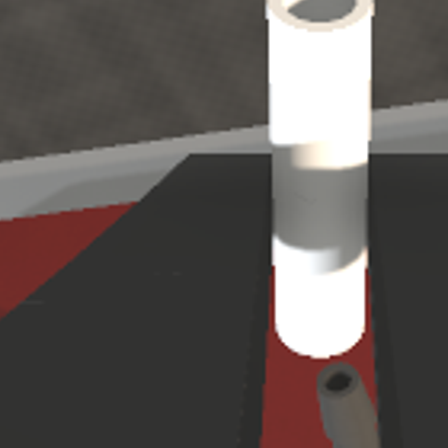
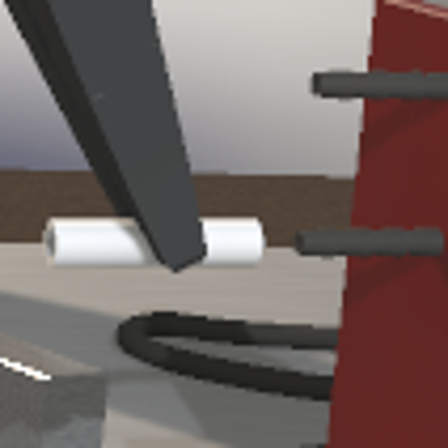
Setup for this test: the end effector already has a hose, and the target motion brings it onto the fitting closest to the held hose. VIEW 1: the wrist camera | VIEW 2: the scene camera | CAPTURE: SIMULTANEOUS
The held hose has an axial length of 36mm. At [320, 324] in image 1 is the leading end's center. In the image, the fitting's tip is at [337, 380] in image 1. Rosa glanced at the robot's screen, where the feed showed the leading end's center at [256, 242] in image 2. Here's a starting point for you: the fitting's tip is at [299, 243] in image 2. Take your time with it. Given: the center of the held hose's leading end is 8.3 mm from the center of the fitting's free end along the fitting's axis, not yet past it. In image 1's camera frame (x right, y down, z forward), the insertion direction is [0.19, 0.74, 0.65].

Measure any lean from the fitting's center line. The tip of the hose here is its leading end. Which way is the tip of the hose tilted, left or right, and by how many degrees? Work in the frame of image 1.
Left, 11.0 degrees
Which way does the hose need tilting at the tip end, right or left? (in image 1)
Right
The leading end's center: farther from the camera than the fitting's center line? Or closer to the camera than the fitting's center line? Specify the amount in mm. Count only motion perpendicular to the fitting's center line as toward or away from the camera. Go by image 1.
Closer, 0.1 mm
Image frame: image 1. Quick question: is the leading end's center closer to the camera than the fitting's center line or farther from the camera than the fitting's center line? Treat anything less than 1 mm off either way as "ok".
ok
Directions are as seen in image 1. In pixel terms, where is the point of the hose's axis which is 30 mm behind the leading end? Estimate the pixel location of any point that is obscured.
[319, 59]
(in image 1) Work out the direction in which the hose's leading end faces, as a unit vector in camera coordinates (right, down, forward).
[0.00, 0.78, 0.62]
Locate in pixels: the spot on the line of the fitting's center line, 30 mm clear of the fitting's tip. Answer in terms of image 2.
[141, 243]
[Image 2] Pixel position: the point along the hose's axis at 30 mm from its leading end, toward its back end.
[83, 243]
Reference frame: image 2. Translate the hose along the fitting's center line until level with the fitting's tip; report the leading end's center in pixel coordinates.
[299, 242]
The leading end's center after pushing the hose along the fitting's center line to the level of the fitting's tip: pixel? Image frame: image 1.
[337, 381]
